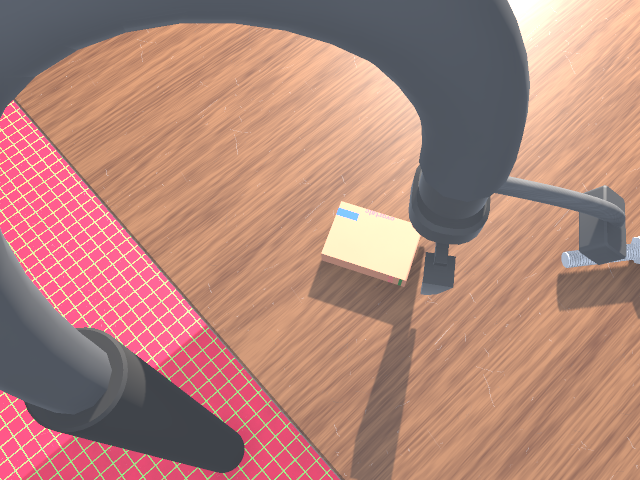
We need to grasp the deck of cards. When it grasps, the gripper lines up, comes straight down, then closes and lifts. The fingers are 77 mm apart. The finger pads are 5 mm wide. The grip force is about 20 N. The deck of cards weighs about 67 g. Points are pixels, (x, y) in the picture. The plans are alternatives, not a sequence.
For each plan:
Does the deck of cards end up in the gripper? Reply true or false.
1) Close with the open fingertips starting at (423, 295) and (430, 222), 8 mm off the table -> false
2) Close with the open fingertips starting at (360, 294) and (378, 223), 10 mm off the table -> false
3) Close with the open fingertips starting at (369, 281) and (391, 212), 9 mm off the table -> true
